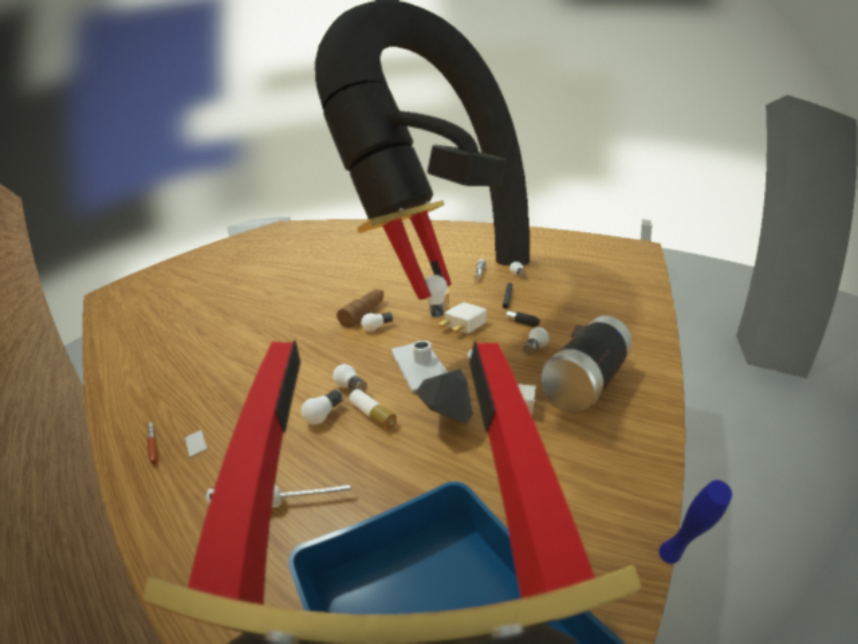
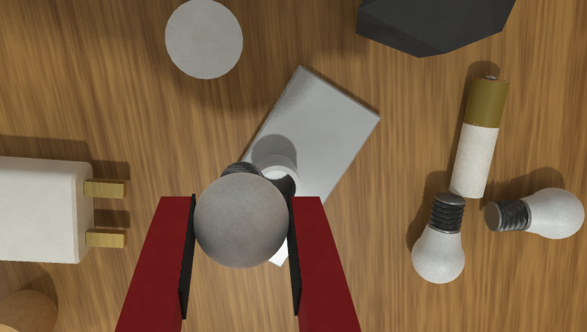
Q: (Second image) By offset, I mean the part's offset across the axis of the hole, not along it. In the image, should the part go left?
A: No

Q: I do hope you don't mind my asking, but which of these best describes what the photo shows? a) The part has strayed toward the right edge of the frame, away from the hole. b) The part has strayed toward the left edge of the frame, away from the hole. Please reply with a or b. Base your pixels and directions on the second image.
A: b

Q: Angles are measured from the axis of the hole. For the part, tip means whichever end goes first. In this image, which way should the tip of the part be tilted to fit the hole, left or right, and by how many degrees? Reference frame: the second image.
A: Right, 2 degrees

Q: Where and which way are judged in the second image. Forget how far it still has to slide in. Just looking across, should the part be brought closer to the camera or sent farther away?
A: farther away
